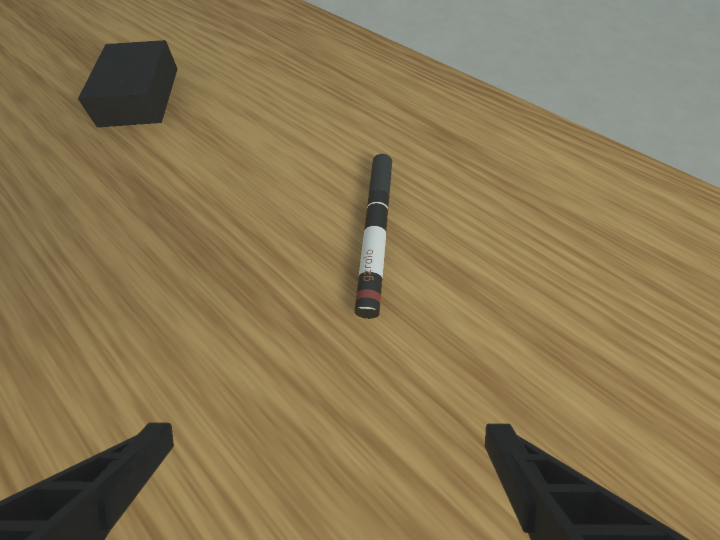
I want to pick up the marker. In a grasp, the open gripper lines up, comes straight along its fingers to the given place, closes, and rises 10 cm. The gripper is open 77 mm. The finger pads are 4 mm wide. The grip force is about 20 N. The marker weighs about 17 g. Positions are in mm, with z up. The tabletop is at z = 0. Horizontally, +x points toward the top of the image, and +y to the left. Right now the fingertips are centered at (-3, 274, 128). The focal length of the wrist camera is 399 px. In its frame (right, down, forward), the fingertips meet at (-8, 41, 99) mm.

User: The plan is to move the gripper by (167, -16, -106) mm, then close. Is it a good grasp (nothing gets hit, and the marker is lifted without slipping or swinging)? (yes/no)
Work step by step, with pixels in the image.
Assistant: Open fingertips: (320, 213) and (430, 212)
Their height above the table: 22 mm
Way in: clear.
Between the pads: nothing. They close 6 mm short of it.
Answer: no

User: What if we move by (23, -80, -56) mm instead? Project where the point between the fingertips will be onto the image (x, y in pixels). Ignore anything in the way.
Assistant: (545, 402)

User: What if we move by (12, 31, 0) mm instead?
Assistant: (214, 387)

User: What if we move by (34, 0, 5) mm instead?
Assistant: (331, 302)

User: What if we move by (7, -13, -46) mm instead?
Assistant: (377, 440)
